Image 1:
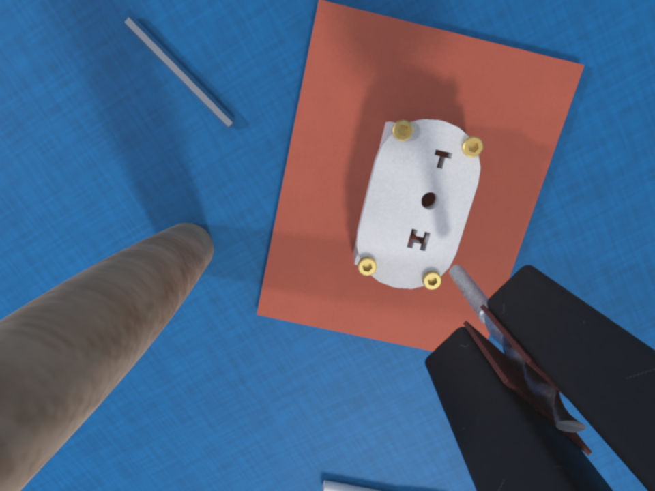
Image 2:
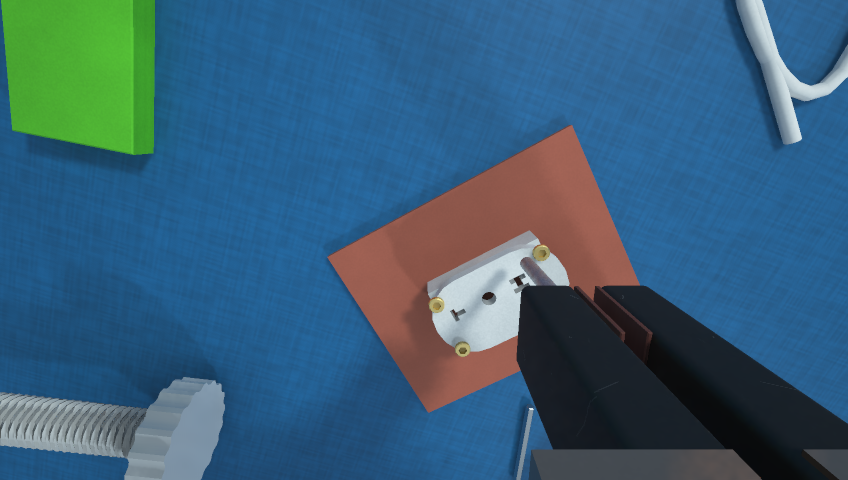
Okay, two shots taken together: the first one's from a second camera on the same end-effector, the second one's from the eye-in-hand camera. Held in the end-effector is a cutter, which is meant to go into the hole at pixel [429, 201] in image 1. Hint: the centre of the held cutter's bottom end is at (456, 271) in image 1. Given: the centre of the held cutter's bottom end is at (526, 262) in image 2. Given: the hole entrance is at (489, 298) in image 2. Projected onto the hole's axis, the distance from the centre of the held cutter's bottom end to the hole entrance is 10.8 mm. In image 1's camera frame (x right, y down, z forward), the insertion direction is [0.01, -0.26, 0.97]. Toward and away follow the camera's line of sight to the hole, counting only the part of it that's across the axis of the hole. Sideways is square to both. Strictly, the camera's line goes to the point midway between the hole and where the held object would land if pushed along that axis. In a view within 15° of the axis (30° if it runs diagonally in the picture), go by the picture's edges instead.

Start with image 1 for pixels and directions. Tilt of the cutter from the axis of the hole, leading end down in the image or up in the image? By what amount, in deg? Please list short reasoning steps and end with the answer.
Leading end at (456, 271)
50 mm back along its center line: (518, 355)
If it were straight, that would be at (525, 350)
The difference has a component of 5.0 px down in the image
At about 4.51 px/mm, that's 5.0 / 4.51 = 1.1 mm
Its tail end leans asin(1.1 / 50) = 1° that way, so its leading end points up in the image
So: Up, 1°
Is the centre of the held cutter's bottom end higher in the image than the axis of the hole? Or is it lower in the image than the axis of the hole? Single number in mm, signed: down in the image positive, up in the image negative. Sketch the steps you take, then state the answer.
Leading end at (456, 271), hole at (429, 201)
Gap along the axis ≈ 10.8 mm
Pushed straight in, it lands at (447, 261)
Its miss has a component of 60.4 px down in the image
Scale that way ≈ 2.96 px/mm
Offset = 60.4 / 2.96 = 20.4 mm
So: 20.4
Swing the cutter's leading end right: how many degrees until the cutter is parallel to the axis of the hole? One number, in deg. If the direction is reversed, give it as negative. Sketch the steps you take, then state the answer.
Leading end at (456, 271)
50 mm back along its center line: (518, 355)
If it were straight, that would be at (525, 350)
The difference has a component of 6.3 px left
At about 4.97 px/mm, that's 6.3 / 4.97 = 1.3 mm
Its tail end leans asin(1.3 / 50) = 1° that way, so its leading end points right
So: -1
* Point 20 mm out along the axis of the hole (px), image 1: (445, 212)
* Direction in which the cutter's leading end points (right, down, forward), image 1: [0.03, -0.28, 0.96]
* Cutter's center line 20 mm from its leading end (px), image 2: (545, 284)
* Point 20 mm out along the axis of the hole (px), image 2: (498, 323)
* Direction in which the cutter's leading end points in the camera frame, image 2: [-0.03, -0.28, 0.96]
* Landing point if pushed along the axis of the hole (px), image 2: (519, 253)
